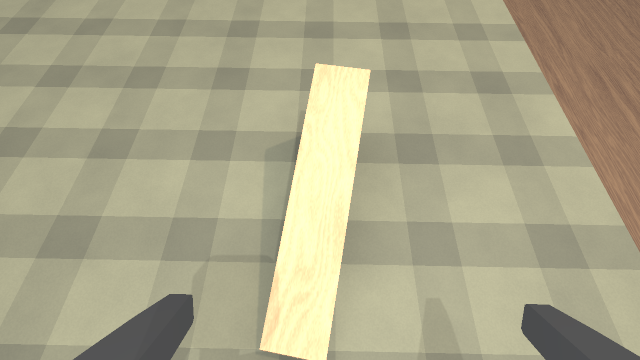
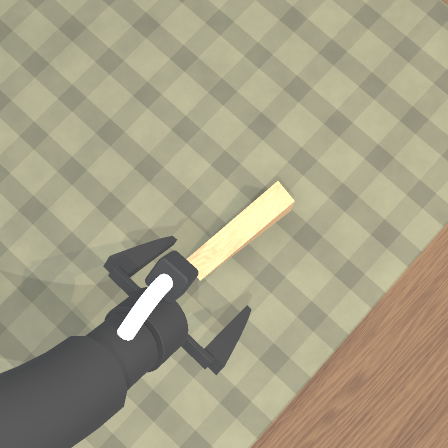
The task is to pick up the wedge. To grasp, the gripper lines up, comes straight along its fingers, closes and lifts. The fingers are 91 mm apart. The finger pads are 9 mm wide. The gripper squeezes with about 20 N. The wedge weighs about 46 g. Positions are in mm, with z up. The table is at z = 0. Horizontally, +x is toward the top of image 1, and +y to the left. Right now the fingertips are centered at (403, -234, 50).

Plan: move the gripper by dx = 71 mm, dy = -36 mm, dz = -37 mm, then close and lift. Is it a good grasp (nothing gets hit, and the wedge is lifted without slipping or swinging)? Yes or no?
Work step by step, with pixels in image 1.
Open fingertips: (321, 173) and (508, 177)
Their height above the table: 13 mm
Way in: a finger hits the wedge at (320, 189).
Answer: No

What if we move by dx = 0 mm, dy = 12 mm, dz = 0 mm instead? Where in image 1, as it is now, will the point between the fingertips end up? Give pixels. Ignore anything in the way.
(312, 311)

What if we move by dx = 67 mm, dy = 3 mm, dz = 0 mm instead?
(337, 130)

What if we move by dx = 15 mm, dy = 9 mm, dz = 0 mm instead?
(323, 260)

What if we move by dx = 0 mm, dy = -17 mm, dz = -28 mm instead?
(399, 329)
